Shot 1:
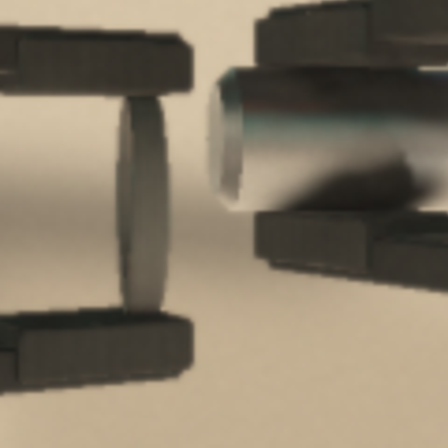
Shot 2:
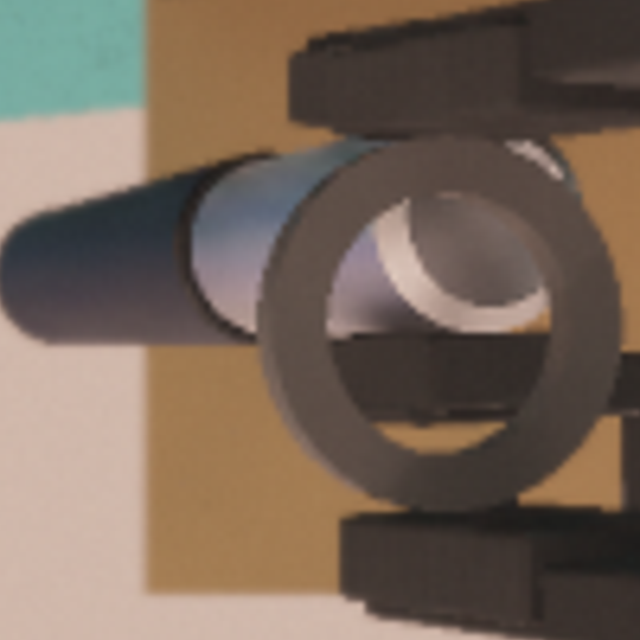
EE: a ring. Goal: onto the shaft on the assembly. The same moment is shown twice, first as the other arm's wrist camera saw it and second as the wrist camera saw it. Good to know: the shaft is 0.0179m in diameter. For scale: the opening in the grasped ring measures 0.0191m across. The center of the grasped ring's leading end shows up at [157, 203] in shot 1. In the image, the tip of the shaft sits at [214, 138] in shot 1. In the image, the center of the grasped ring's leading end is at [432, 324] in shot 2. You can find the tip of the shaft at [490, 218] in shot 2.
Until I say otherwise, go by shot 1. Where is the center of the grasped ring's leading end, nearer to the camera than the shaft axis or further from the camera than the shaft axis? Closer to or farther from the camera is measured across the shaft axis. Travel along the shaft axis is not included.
further
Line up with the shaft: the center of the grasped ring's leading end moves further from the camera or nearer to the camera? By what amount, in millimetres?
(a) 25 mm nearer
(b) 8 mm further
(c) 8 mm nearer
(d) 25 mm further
c
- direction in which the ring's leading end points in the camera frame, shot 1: [0.98, 0.00, 0.20]
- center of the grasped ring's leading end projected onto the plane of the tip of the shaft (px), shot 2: [404, 324]
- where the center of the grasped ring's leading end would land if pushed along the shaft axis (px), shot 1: [205, 202]
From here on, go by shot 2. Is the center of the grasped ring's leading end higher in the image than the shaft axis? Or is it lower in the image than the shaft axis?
lower
